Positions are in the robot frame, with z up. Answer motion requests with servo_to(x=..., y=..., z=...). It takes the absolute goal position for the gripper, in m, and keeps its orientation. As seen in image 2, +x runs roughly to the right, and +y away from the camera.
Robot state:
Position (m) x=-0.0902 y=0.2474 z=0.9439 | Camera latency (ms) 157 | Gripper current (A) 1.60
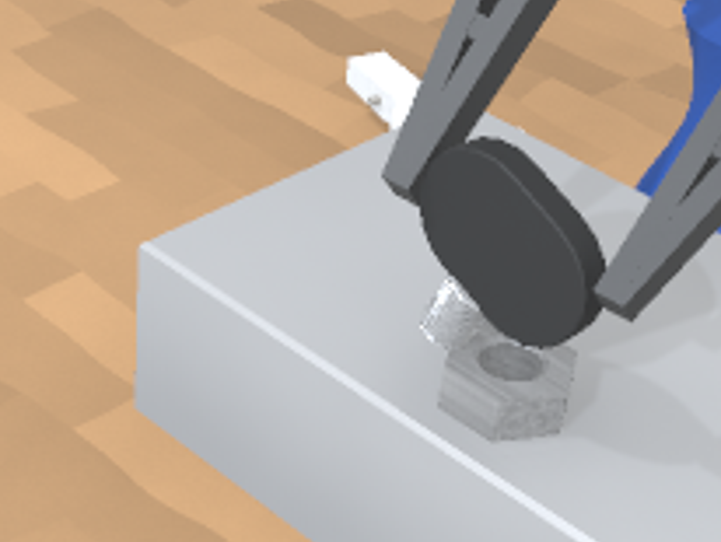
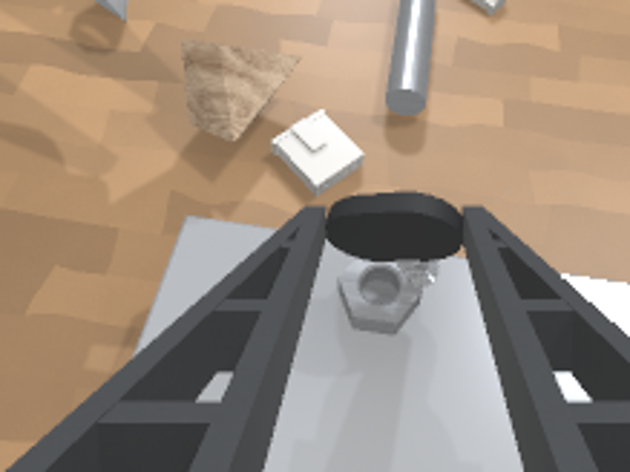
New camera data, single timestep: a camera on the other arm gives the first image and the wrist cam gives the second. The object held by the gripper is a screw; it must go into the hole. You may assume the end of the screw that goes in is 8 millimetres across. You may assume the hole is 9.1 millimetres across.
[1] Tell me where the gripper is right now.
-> x=-0.0902 y=0.2474 z=0.9439
